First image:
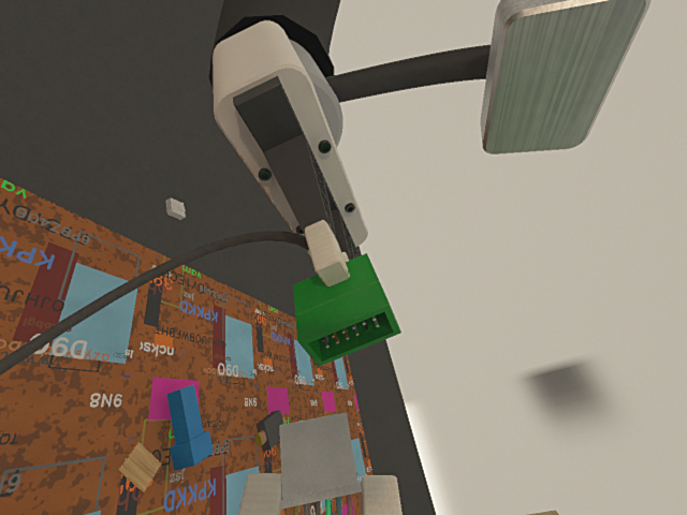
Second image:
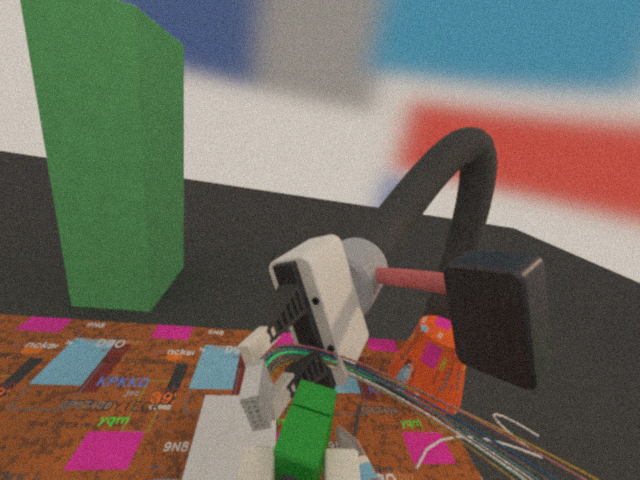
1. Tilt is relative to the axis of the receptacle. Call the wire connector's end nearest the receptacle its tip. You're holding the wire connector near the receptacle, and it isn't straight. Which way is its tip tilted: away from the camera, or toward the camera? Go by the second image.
toward
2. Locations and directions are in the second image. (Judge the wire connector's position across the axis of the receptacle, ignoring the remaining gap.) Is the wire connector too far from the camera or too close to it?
Too far from the camera, by 29.5 mm.
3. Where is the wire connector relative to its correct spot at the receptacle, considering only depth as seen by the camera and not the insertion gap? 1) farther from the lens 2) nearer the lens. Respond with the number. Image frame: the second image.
1
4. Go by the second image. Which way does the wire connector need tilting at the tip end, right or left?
Left
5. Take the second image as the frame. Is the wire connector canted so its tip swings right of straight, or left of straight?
Right
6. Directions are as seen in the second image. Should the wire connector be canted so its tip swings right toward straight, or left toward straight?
Left
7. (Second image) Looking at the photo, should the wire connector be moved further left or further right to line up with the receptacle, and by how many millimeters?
Further right, 21.6 mm
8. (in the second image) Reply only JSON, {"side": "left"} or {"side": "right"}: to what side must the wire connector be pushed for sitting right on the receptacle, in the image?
{"side": "right"}
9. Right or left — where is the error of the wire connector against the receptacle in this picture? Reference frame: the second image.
Left
